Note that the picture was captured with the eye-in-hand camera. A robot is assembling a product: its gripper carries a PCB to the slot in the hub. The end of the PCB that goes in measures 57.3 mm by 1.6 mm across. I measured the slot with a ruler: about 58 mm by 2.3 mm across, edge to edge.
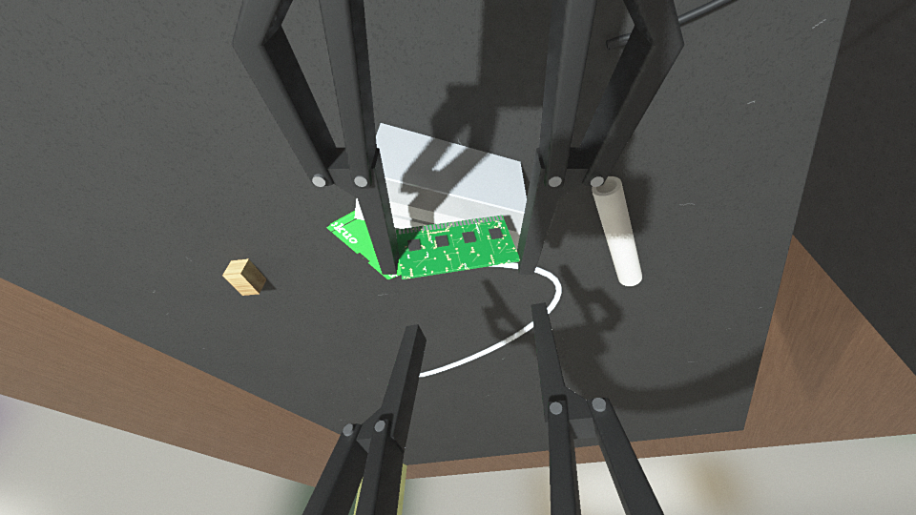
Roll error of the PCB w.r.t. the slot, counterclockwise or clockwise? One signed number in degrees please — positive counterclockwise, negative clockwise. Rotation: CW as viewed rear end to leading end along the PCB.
16
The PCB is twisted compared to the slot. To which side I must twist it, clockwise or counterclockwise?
Clockwise
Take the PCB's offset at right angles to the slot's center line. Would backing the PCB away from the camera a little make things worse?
No
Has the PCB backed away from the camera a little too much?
No
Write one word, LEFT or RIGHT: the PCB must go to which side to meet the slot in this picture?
LEFT
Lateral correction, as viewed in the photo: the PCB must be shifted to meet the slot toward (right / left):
Left
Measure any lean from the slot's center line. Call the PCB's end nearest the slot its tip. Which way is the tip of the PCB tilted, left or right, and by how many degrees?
Left, 13 degrees
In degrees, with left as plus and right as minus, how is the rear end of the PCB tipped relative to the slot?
-13°
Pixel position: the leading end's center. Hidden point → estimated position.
[450, 222]
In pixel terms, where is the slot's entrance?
[429, 223]
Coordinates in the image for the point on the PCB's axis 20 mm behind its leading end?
[457, 250]
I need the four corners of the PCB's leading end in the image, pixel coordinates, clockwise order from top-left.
[397, 228], [500, 214], [500, 217], [397, 231]
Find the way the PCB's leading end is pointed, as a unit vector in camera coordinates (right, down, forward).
[-0.19, -0.75, 0.63]
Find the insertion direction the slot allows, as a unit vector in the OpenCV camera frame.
[0.02, -0.73, 0.68]
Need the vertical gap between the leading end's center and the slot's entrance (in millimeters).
8
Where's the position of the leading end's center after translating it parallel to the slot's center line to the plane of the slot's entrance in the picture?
[450, 213]
